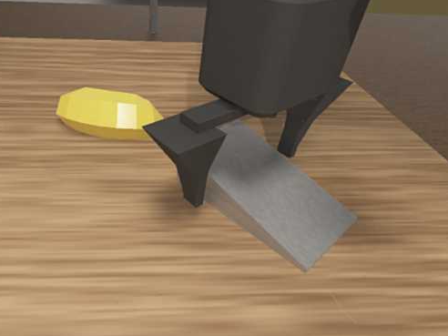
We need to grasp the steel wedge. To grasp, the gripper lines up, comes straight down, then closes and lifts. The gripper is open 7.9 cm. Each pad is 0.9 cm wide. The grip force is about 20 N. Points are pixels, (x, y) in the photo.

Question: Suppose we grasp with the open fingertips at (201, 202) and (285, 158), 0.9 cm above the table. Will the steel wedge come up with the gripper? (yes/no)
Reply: yes
